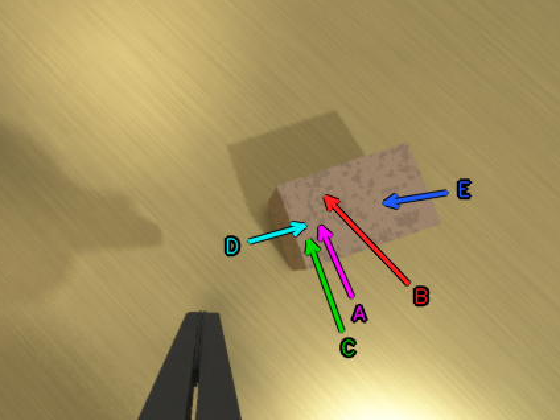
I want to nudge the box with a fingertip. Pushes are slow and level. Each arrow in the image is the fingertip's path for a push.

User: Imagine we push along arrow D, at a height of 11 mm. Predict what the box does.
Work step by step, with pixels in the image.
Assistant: The push goes from [250, 241] to [303, 226].
In the image, it goes mostly right.
The center of mass is at [344, 212]. Projected to the push's height, it's at [338, 215].
The push's line passes through the center of mass.
Pushing right, through the center of mass, slides it with almost no turn.
Answer: It slides along with almost no turn.
